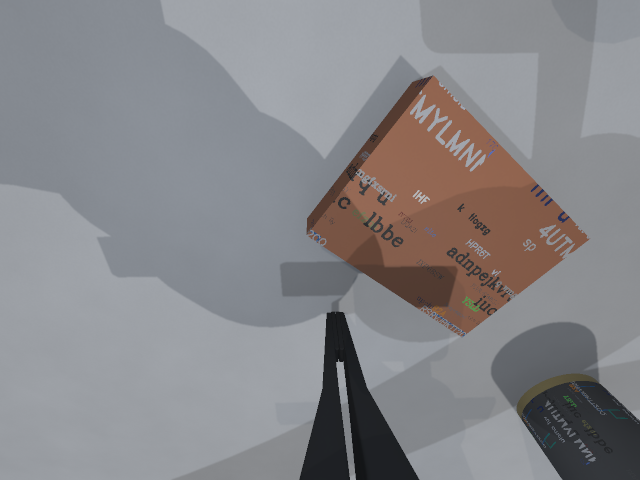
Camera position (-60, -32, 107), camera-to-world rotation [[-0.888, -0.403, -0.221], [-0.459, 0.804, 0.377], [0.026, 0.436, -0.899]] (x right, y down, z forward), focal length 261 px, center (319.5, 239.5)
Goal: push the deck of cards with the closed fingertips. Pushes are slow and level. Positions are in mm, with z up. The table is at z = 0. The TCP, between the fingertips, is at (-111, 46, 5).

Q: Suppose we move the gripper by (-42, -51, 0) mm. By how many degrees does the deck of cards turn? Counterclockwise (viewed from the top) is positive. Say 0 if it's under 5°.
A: 30
